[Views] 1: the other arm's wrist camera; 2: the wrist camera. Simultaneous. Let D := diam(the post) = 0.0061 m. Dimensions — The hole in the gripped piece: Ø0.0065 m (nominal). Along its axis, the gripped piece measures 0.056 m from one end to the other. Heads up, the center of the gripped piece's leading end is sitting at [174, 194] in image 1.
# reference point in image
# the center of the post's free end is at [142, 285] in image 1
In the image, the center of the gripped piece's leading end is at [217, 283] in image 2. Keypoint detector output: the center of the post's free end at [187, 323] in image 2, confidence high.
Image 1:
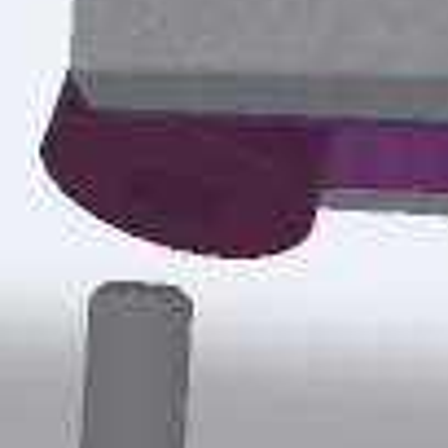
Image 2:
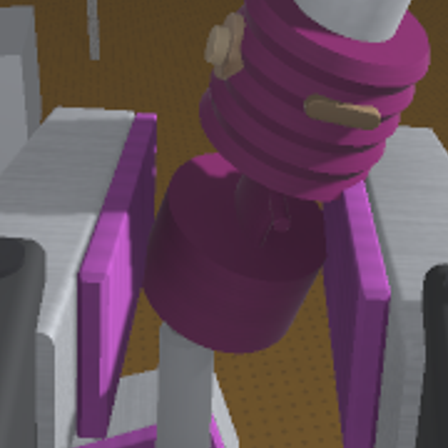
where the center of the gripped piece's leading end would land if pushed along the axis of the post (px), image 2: [214, 333]
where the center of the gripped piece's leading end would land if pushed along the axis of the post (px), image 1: [168, 292]
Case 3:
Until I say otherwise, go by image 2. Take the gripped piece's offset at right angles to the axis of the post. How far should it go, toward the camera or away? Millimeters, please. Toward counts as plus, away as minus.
-1 mm
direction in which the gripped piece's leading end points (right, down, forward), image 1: [-0.28, 0.89, -0.37]
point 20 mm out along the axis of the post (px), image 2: [194, 154]
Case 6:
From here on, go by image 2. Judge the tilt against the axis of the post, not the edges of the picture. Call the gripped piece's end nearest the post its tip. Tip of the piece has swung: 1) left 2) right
1
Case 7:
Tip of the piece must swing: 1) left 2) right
2
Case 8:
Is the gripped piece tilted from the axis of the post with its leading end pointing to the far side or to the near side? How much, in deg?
13° to the far side
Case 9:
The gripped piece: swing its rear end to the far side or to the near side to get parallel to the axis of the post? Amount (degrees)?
13° to the far side
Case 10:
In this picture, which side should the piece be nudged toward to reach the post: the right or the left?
It should be nudged toward the left.
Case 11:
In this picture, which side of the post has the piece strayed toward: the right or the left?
It has strayed toward the right.
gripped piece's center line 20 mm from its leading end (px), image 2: [283, 139]
